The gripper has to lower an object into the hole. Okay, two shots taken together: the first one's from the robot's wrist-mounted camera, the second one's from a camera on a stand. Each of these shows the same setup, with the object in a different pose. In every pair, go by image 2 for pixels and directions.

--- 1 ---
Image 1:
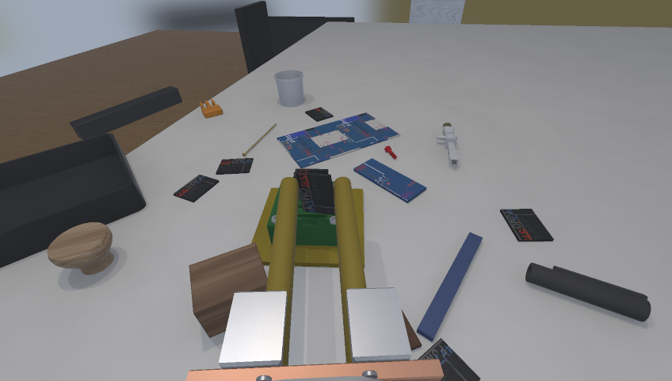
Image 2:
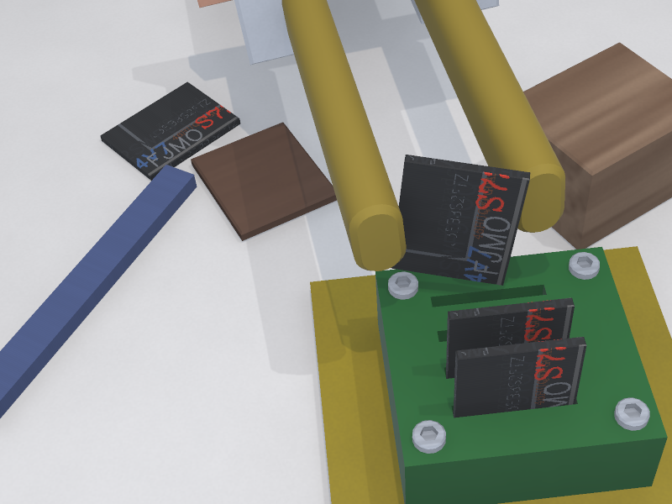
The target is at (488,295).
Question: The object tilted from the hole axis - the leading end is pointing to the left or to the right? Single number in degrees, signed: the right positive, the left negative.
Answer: -6

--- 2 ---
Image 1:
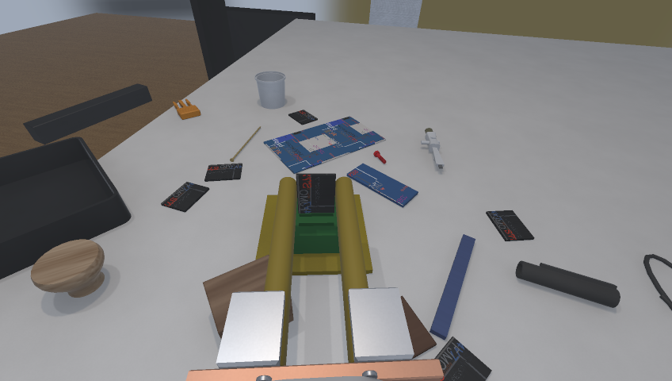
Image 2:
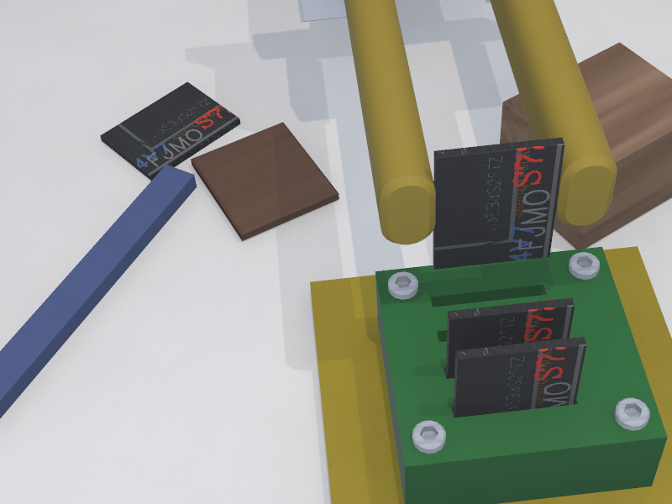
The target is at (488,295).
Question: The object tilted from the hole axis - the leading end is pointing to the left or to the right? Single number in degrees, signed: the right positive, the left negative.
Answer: 0
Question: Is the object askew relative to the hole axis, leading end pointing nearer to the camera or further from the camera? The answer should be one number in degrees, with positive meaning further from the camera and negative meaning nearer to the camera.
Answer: 0
